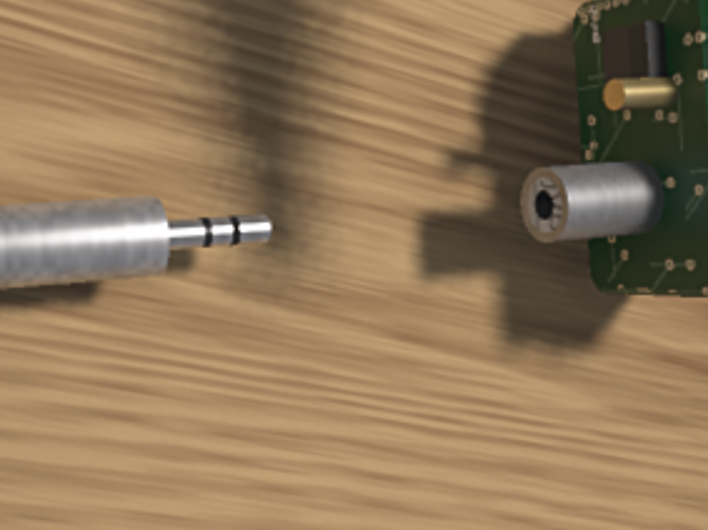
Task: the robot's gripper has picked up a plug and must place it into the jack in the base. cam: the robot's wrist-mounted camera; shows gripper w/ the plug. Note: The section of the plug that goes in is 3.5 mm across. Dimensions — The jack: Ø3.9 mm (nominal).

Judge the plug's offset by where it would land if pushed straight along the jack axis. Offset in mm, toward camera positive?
-6 mm

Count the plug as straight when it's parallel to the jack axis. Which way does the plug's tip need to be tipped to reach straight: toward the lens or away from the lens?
Away from the lens, by 3°.

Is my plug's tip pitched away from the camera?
No.
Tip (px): (268, 228)
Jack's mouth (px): (544, 205)
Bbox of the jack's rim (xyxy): [534, 189, 554, 220]
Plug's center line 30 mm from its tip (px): (19, 245)
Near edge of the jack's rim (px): (554, 204)
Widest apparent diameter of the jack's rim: 31 px
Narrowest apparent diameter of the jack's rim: 19 px
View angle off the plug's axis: 68°

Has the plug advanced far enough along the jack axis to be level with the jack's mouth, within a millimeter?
No
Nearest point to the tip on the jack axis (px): (289, 226)
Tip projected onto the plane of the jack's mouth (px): (516, 207)
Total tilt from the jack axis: 3°
